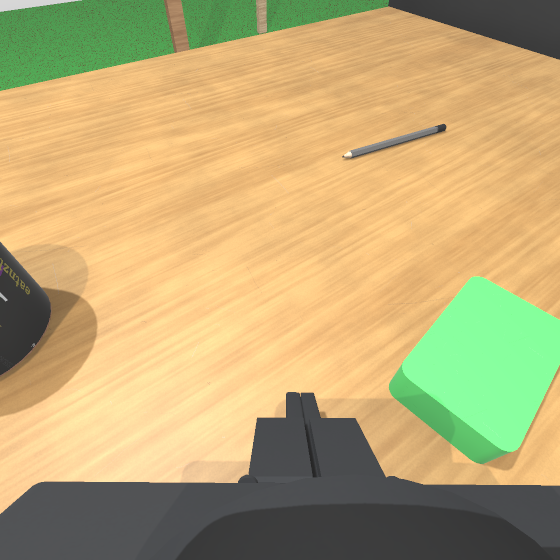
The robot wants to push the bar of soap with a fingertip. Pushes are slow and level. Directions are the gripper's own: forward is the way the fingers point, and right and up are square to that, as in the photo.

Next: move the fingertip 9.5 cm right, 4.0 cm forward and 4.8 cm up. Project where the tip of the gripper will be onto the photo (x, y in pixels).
(461, 299)

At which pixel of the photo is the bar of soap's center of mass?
(478, 359)

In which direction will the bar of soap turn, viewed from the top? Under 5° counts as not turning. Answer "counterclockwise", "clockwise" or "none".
clockwise
